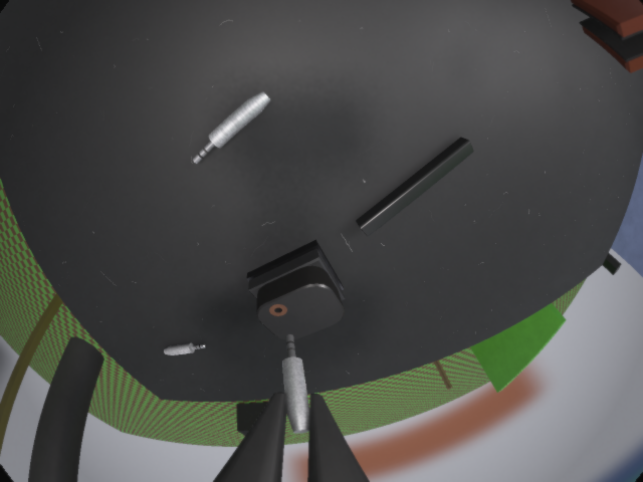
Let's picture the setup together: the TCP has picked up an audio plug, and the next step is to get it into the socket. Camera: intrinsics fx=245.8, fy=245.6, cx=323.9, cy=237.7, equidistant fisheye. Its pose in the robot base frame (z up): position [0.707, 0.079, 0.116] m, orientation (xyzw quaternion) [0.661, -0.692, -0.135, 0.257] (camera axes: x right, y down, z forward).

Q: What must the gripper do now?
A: Move the audio plug 4.4 mm left and 3.8 mm to the far side. Then push it straight in.
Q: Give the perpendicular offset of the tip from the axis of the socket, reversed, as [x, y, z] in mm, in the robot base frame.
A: [-3.5, 4.6, 0.0]
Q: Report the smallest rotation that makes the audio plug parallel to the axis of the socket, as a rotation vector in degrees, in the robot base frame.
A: [0, 0, 0]
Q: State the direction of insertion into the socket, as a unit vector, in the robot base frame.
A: [0.00, 0.00, -1.00]
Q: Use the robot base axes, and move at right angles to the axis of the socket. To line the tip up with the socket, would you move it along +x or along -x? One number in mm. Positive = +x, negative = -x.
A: -3.5
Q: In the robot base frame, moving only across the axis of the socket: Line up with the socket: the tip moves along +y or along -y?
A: +y
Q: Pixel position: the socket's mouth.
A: (278, 310)
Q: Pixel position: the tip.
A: (289, 335)
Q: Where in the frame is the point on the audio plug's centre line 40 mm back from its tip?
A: (299, 420)
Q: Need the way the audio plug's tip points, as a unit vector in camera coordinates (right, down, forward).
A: [-0.17, -0.53, 0.83]
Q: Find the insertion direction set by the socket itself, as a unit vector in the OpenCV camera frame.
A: [-0.18, -0.53, 0.83]
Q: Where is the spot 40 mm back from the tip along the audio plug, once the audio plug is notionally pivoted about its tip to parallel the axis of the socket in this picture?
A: (300, 420)
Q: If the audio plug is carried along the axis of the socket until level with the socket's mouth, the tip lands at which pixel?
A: (286, 305)
